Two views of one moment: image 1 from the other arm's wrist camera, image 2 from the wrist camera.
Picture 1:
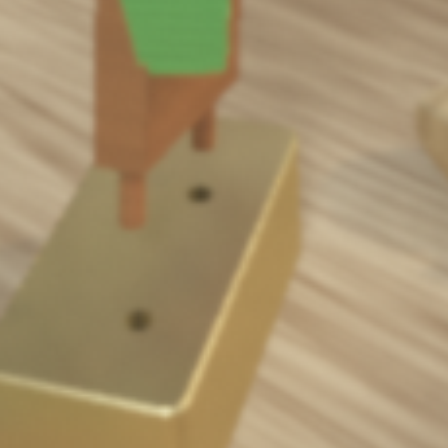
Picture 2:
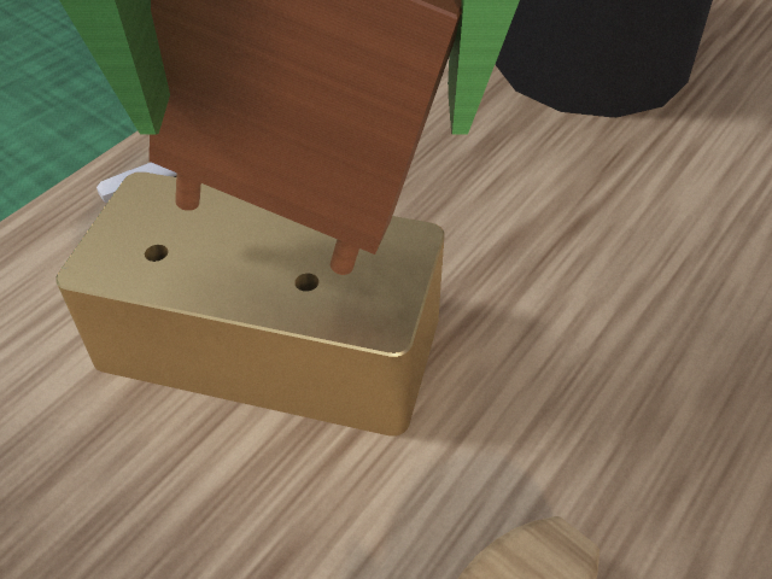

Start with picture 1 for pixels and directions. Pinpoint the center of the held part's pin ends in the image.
(169, 184)
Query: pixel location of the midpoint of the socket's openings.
(170, 254)
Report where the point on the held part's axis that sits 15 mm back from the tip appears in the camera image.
(171, 110)
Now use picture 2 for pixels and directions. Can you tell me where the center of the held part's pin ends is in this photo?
(264, 235)
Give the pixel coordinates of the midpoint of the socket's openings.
(230, 267)
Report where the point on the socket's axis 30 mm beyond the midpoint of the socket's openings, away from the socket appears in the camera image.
(207, 157)
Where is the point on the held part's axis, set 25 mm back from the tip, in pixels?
(279, 147)
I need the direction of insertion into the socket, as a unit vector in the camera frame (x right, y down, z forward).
[0.00, 0.66, 0.75]
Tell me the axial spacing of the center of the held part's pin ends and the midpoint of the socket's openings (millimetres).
9
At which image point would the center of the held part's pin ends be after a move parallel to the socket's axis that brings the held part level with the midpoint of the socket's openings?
(268, 266)
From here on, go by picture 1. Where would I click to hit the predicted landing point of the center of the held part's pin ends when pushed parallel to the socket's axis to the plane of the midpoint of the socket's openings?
(172, 223)
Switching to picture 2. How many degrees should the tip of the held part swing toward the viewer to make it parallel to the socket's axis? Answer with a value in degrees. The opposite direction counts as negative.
7
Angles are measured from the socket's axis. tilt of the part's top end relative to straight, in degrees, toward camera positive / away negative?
+7°
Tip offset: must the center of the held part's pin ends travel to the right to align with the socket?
no
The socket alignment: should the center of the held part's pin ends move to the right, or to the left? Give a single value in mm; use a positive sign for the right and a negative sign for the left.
-8
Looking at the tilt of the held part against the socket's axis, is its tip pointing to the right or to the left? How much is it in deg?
12 degrees left
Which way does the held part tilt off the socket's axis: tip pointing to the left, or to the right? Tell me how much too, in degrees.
12 degrees left
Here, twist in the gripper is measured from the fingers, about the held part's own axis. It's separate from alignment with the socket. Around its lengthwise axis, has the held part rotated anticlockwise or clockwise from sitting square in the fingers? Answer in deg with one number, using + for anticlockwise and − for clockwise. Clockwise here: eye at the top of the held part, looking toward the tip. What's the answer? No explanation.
-18
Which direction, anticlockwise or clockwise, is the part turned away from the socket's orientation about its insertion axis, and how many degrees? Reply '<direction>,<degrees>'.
clockwise,3
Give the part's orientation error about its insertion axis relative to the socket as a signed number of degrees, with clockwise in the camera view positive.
3°
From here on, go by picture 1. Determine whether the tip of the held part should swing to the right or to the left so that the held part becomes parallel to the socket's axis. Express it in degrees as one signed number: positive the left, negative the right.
-6
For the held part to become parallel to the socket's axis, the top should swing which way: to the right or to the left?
left
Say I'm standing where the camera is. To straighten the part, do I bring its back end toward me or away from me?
Toward
